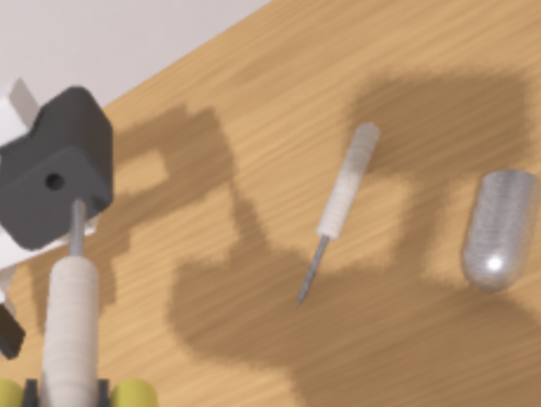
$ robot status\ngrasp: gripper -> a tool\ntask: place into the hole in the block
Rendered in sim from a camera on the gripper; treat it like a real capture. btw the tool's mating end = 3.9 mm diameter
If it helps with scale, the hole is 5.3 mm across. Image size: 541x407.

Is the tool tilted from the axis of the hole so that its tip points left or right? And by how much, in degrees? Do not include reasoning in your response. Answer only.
0 deg

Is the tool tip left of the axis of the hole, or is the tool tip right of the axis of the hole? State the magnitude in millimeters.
Right, 7.1 mm

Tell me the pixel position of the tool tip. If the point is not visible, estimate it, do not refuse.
[79, 197]

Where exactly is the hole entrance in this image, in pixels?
[55, 183]

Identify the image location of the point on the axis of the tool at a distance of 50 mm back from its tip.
[73, 299]

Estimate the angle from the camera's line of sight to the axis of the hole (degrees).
26 deg

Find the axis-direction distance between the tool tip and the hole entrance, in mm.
10.2 mm

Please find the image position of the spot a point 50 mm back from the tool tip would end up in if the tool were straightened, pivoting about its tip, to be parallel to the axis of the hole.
[73, 299]

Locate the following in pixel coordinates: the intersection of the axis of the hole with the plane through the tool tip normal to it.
[53, 199]

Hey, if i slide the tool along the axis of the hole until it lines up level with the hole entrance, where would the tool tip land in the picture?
[80, 181]

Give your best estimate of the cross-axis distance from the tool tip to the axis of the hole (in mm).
7.2 mm
